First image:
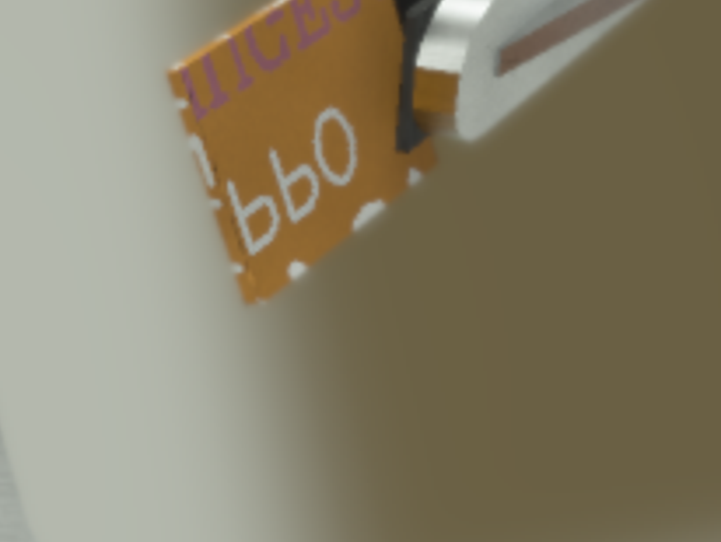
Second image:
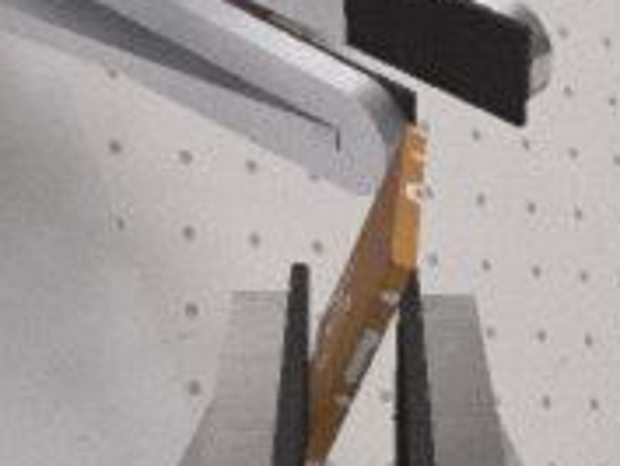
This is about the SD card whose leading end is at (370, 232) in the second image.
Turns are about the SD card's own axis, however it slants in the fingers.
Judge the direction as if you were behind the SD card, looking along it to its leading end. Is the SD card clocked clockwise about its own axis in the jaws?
Yes

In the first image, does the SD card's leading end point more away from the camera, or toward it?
Toward

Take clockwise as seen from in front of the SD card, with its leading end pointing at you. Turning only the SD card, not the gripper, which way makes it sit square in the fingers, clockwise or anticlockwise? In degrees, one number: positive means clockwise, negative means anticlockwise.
20.7
